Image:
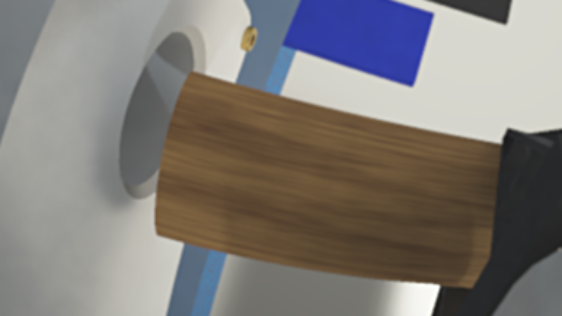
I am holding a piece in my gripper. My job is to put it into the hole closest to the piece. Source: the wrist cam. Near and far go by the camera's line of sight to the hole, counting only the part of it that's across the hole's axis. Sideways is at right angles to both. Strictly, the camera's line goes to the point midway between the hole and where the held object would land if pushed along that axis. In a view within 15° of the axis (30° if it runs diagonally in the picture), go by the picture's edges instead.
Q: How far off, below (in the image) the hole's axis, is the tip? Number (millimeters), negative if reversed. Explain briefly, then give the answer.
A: Tip at (175, 153), hole at (166, 113)
Gap along the axis ≈ 6.4 mm
Pushed straight in, it lands at (145, 140)
Its miss has a component of 33.2 px down in the image
Scale that way ≈ 5.23 px/mm
Offset = 33.2 / 5.23 = 6.3 mm
So: 6.3

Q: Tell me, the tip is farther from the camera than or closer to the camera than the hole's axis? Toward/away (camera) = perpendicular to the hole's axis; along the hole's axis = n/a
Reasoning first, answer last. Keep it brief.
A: Tip at (175, 153), hole at (166, 113)
Gap along the axis ≈ 6.4 mm
Pushed straight in, it lands at (145, 140)
Its miss has a component of 11.5 px closer to the camera
Scale that way ≈ 1.99 px/mm
Offset = 11.5 / 1.99 = 5.8 mm
So: closer

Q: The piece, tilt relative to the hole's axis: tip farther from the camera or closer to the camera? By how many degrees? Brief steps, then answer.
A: If it were straight, the piece would be seen about 70° from end-on
It's seen about 83° from end-on
Its back end leans 83 - 70 = 13° farther from the camera, so its tip points closer to the camera
So: 13° closer

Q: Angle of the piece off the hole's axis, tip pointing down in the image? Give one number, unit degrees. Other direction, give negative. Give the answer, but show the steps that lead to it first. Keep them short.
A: Tip at (175, 153)
50 mm back along its center line: (433, 208)
If it were straight, that would be at (443, 241)
The difference has a component of 29.6 px up in the image
At about 5.23 px/mm, that's 29.6 / 5.23 = 5.7 mm
Its back end leans asin(5.7 / 50) = 7° that way, so its tip points down in the image
So: 7

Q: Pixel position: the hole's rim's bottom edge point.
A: (141, 189)

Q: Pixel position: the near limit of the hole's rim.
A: (136, 96)
